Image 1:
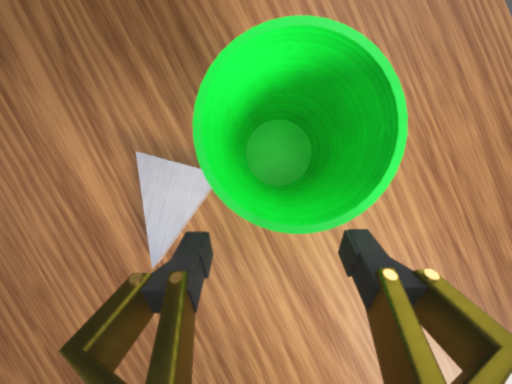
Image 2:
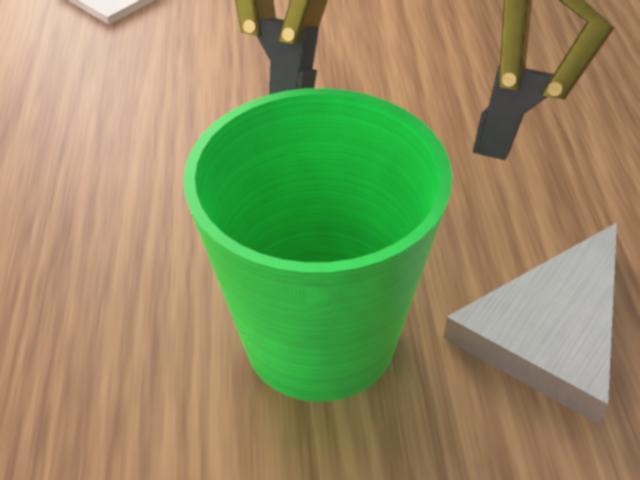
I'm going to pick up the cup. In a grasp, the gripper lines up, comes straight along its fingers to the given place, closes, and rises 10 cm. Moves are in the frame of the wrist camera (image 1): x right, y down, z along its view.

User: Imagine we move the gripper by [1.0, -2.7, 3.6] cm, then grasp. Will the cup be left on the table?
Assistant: Yes

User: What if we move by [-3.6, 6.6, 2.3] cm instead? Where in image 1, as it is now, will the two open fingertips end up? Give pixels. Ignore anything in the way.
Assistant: [160, 342] and [266, 341]

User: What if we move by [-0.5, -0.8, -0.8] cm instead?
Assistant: [196, 230] and [335, 228]

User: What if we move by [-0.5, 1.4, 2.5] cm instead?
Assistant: [212, 256] and [317, 254]

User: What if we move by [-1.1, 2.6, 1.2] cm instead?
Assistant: [196, 285] and [312, 283]

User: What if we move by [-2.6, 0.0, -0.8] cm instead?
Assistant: [153, 246] and [292, 245]

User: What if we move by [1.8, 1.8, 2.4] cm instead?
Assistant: [249, 263] and [354, 262]

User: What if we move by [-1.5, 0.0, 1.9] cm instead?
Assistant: [192, 235] and [301, 233]

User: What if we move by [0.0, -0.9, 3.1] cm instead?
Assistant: [221, 217] and [321, 216]
